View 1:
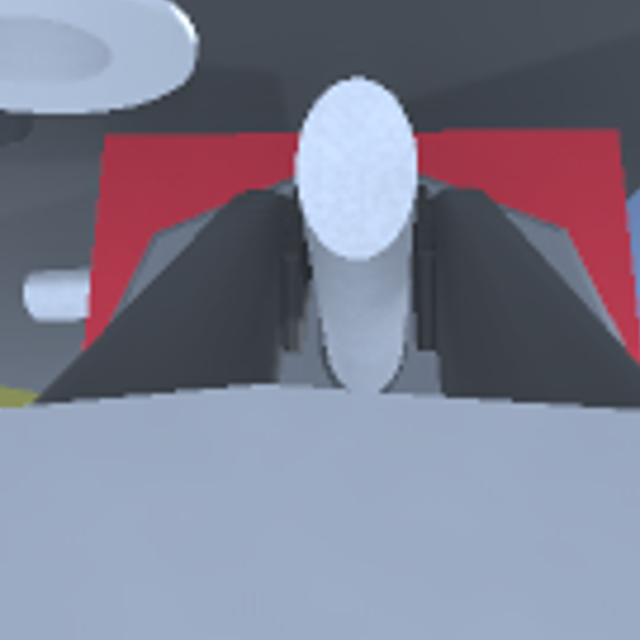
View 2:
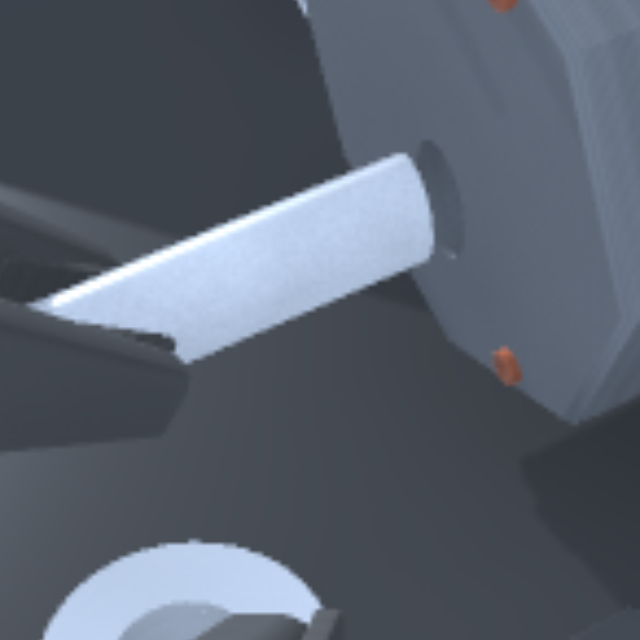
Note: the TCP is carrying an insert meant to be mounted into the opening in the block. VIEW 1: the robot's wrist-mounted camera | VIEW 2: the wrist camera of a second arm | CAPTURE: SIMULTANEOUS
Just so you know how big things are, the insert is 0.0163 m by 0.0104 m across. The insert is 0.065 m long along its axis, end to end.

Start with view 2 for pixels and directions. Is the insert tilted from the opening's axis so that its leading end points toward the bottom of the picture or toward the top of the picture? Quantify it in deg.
0.1° down

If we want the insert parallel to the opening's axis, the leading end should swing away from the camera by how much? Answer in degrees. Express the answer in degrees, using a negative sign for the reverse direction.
0.0

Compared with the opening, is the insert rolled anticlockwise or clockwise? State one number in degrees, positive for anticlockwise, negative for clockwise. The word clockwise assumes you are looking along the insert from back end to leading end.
0.0

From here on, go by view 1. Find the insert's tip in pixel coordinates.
x=364, y=331

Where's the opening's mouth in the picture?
x=362, y=335

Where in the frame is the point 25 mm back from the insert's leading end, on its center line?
x=362, y=282

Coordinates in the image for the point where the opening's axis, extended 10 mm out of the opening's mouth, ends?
x=361, y=317

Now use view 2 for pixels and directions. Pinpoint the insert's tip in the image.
x=412, y=207

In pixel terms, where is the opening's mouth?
x=440, y=199

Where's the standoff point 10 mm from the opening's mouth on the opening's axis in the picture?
x=369, y=229

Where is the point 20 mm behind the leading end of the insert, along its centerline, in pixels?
x=267, y=268

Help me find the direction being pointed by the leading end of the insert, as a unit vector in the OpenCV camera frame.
[0.83, -0.37, 0.42]

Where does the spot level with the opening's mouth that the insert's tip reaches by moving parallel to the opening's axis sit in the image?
x=438, y=196

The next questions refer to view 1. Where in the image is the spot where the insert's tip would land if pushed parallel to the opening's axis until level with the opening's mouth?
x=365, y=337
